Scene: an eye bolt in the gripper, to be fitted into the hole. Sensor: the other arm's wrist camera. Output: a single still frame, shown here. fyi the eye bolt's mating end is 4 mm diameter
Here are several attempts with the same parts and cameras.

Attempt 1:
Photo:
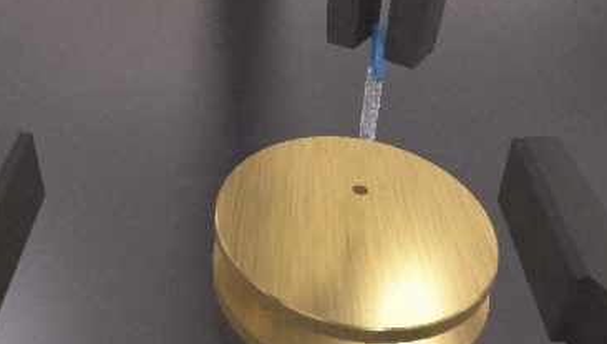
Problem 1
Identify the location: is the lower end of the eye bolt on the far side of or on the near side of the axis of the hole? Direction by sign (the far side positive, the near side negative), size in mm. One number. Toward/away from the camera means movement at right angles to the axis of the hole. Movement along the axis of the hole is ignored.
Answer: 0

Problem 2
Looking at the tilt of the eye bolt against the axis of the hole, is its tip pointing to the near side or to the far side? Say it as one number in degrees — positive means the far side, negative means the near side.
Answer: 0

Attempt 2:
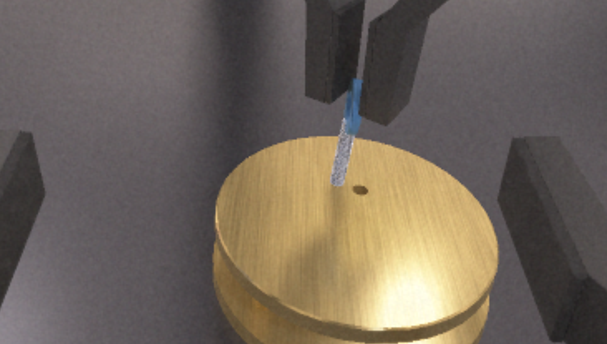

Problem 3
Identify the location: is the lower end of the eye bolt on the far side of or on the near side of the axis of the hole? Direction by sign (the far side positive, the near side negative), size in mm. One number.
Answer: 1

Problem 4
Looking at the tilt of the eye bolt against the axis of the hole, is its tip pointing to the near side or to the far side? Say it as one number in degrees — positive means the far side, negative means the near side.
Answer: 3

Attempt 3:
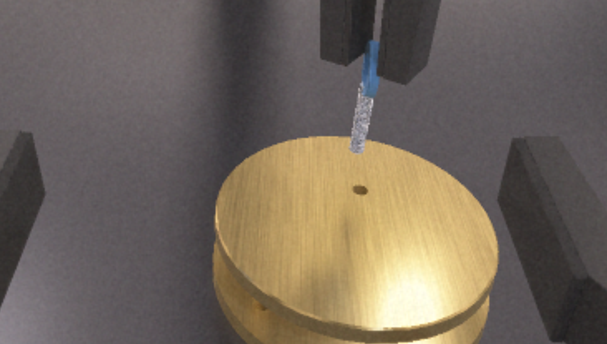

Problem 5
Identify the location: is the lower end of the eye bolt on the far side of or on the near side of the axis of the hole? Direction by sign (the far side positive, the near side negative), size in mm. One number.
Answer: 1

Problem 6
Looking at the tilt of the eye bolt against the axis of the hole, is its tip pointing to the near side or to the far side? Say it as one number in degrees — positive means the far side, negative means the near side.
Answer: 1

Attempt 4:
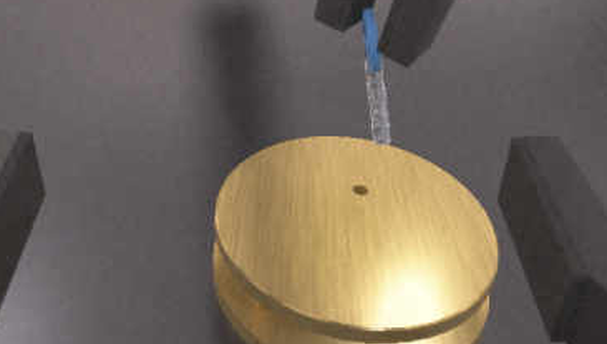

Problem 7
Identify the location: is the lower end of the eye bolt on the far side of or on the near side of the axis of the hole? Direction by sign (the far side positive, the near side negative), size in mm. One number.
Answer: -17

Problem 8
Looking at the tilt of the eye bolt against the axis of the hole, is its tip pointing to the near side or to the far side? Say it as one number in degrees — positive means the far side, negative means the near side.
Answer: -5

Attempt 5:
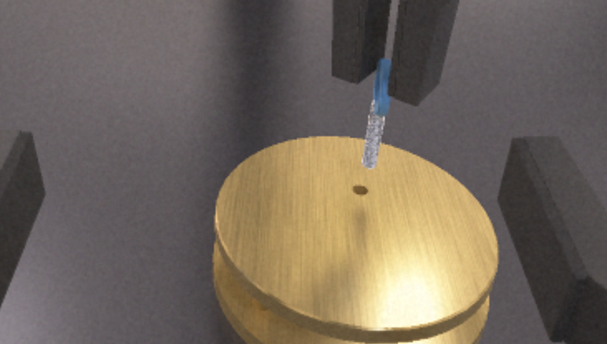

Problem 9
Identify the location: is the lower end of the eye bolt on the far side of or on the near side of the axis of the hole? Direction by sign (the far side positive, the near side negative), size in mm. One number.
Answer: 1

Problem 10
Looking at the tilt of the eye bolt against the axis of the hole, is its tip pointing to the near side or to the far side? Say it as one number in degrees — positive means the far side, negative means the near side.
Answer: 5

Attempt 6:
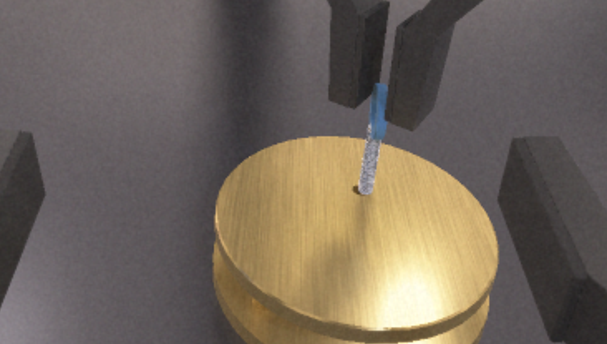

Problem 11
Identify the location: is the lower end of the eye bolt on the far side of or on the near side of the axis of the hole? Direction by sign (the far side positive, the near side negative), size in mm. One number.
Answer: 0

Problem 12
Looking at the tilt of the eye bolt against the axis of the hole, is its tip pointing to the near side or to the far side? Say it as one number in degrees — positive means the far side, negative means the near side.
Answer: 1

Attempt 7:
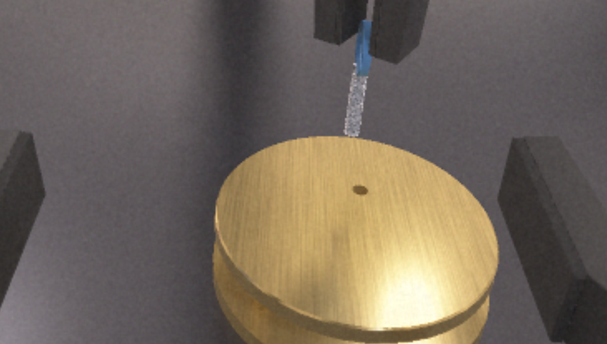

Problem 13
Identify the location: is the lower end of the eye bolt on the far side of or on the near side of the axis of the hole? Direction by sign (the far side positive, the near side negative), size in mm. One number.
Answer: 2

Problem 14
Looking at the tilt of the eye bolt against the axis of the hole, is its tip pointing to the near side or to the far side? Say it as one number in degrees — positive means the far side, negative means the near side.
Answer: -3
